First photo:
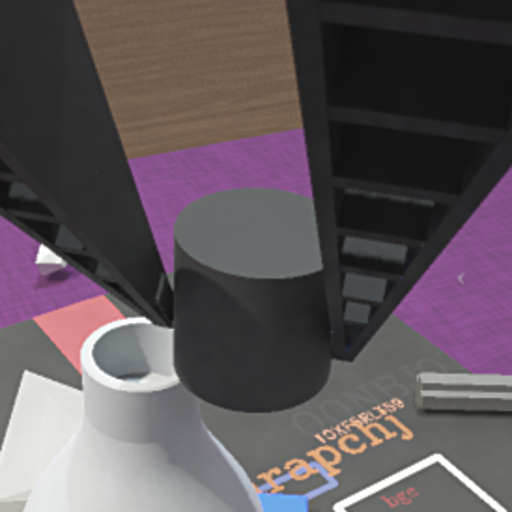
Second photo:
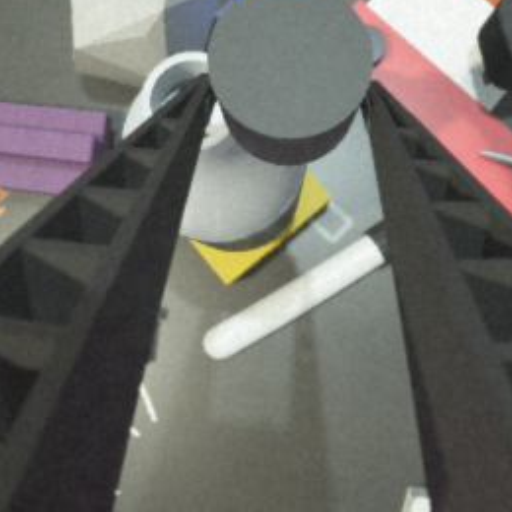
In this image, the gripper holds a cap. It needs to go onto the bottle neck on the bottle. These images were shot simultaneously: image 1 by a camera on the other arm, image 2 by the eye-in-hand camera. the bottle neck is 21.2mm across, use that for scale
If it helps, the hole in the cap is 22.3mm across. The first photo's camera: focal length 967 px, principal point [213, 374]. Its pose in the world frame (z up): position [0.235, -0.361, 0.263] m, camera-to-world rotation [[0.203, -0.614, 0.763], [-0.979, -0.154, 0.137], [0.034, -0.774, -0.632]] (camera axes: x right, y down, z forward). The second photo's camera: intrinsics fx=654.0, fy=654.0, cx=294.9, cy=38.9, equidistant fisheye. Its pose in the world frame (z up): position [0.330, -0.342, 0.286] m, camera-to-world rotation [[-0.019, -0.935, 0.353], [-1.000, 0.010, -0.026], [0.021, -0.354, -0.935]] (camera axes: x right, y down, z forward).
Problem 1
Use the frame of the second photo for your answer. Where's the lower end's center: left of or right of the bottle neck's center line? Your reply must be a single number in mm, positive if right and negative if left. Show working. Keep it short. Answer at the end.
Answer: Lower end at [288, 99], bottle neck at [191, 99]
Gap along the axis ≈ 1.9 mm
Pushed straight on, it lands at [288, 101]
Its miss has a component of 94.8 px right
Scale that way ≈ 4.9 px/mm
Offset = 94.8 / 4.9 = 19.3 mm
So: 19.3
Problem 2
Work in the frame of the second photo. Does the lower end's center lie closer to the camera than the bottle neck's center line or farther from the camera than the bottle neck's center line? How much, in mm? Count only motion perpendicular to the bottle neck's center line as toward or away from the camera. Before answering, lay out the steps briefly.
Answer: The second photo: lower end at [288, 99], bottle neck at [191, 99]
The first photo: lower end at [251, 362], bottle neck at [140, 351]
Let g be the gap along the axis, d the offset away from the second photo's camera, and s the offset to the right in the second photo
s ≈ 19.4 mm
In the second photo it looks -8.6 mm out along the axis: 0.3 g + 0.93 d - 0.23 s = -8.6
In the first photo it looks -2.1 mm out along the axis: 0.79 g + 0.61 d - 0.03 s = -2.1
Solving: g = 2.0 mm, d = -5.1 mm
So: Closer, 5.1 mm
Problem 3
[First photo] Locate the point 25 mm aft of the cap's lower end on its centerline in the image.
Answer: [261, 237]
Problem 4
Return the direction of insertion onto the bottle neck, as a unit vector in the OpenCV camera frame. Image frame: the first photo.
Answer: [-0.03, 0.77, 0.63]
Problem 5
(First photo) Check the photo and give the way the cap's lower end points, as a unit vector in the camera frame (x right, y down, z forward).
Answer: [-0.03, 0.77, 0.63]
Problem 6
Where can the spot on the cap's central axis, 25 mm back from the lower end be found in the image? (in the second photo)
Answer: [290, 58]
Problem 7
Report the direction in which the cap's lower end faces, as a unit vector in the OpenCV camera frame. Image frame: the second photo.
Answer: [-0.02, 0.35, 0.94]
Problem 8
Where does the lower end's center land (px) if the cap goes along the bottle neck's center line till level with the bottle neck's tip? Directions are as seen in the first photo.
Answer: [251, 370]
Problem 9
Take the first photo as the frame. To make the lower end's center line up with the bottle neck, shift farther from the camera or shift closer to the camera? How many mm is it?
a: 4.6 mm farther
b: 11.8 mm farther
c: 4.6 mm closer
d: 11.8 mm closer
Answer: a
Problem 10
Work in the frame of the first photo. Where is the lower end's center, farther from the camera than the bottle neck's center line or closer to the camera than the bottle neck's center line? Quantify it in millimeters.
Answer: Closer, 4.6 mm
